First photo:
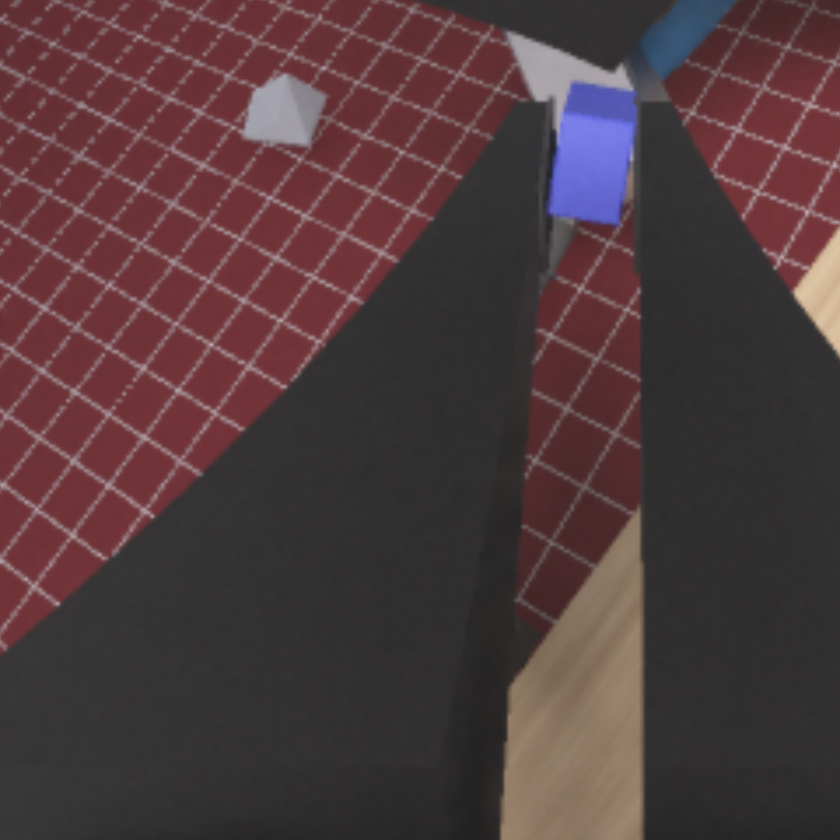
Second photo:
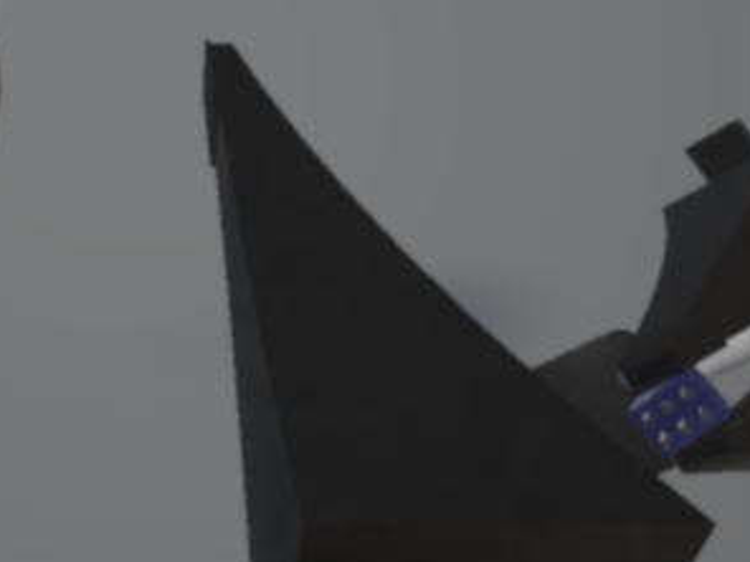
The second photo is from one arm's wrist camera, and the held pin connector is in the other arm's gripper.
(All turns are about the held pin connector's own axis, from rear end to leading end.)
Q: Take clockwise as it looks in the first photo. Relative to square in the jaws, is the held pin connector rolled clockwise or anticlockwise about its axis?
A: Clockwise
